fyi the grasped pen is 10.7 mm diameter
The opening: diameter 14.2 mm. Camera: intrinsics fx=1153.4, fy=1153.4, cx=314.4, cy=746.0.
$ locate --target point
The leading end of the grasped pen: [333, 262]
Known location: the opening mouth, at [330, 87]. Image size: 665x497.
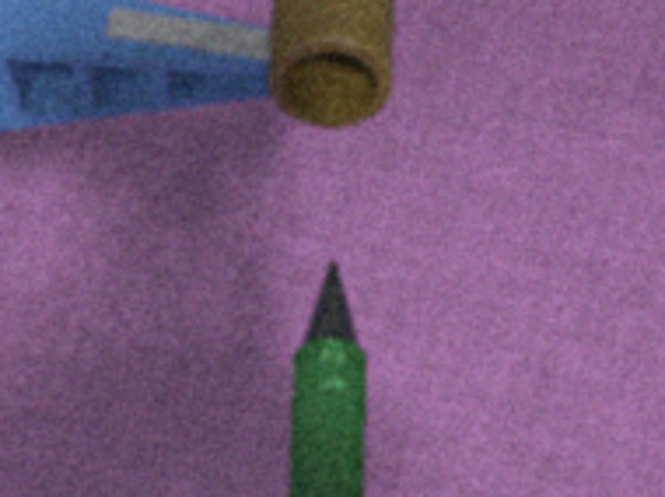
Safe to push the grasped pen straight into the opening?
Yes. It's lined up and straight, so push it straight in.
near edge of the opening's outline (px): [331, 51]
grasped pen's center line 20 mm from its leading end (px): [329, 392]
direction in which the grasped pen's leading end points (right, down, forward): [0.03, -0.99, 0.17]
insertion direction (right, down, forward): [0.03, -0.99, 0.16]
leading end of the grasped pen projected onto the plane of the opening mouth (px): [338, 93]
